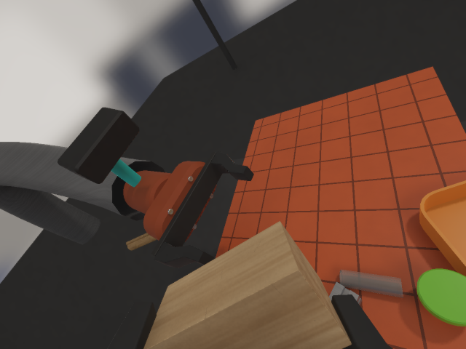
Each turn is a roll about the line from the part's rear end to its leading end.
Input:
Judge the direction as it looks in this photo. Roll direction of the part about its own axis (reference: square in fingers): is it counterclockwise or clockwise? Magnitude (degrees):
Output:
32 degrees counterclockwise
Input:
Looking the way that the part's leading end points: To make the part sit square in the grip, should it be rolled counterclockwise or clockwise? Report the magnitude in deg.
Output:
32 degrees clockwise
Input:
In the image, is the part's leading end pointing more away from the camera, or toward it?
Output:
Away
